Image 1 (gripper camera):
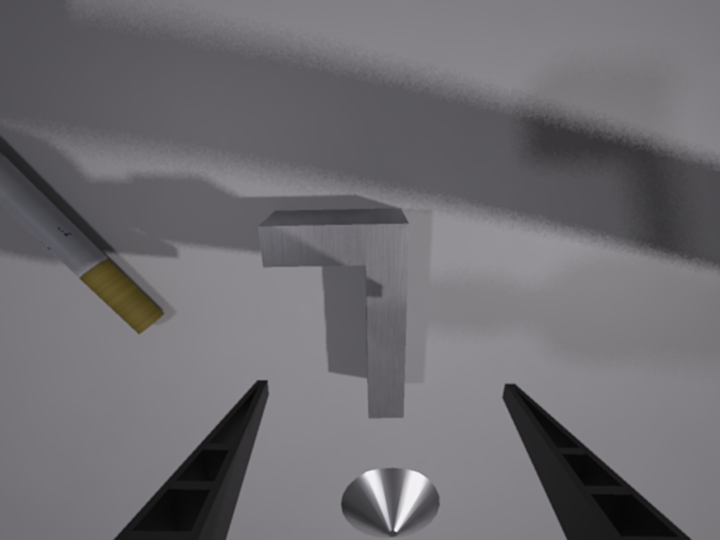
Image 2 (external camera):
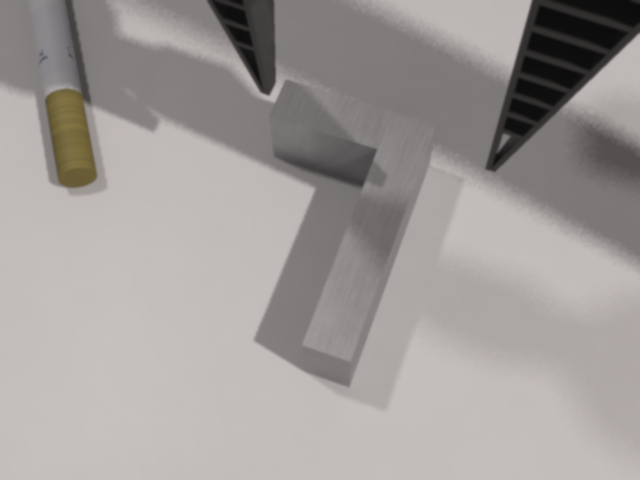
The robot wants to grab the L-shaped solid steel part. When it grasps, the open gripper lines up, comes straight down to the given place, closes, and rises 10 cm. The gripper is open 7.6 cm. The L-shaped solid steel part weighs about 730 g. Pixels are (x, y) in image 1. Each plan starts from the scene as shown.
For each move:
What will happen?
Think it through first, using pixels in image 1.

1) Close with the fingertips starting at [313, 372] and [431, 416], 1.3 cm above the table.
Way in: clear.
The fingers overlap it by 2.0 cm from their tips.
They meet a corner or a slope.
That's too steep for friction to hold.
Answer: It slips out as the fingers close.

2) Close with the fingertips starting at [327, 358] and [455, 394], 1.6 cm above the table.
Way in: clear.
The fingers overlap it by 1.7 cm from their tips.
Width at the pads: 2.4 cm
Once gripped, the pads press on it about 20° from head-on.
Weight: about 730 g
Center of mass: [365, 292], 5.1 cm horizontally from the middle of where it's gripped
That's more twist than the pads can resist.
Answer: It swings in the fingers, since they grip too far from its center of mass.

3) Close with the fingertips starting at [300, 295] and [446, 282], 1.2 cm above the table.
Way in: clear.
The fingers overlap it by 2.1 cm from their tips.
Width at the pads: 1.8 cm
Once gripped, the pads press on it head-on.
Weight: about 730 g
Center of mass: [365, 292], 1.0 cm horizontally from the middle of where it's gripped
The pads can hold that.
Answer: It's held firmly, and lifts cleanly.
